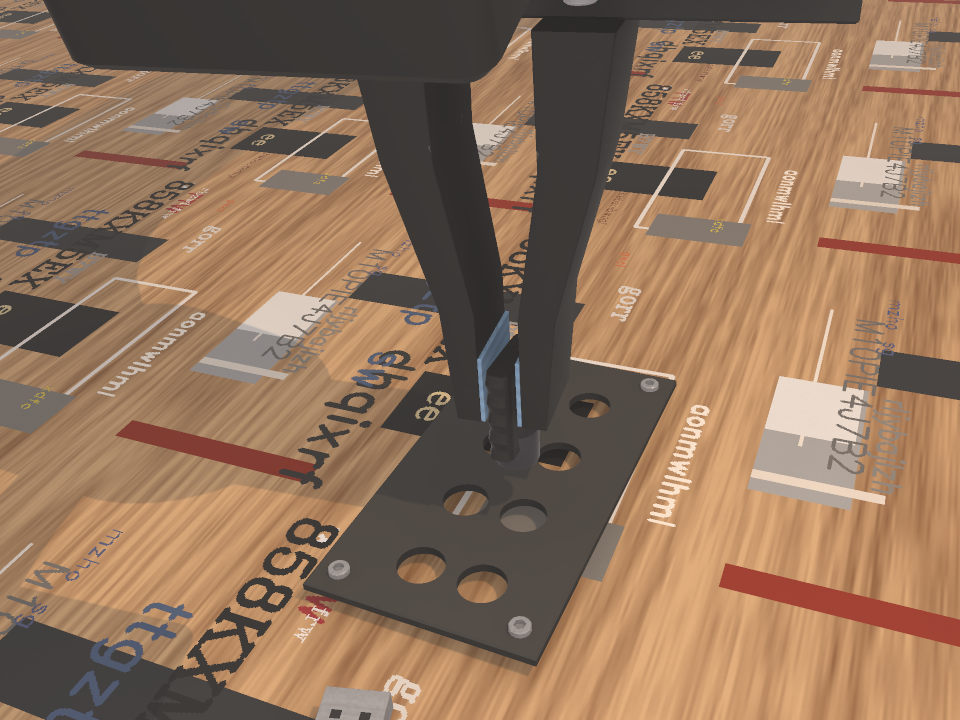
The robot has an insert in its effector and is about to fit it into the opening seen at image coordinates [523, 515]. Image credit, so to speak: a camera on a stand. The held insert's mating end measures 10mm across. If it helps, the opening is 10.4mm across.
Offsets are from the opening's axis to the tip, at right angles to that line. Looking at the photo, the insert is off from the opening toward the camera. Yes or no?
No

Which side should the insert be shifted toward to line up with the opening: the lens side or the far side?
the lens side

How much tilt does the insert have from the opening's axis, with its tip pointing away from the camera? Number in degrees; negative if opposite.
0

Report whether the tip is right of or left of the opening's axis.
Left
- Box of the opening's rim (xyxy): [499, 499, 547, 531]
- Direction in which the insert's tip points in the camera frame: [0.06, 0.83, 0.55]
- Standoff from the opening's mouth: 0.0126 m
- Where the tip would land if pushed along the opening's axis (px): x=519, y=499
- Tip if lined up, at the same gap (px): x=521, y=470
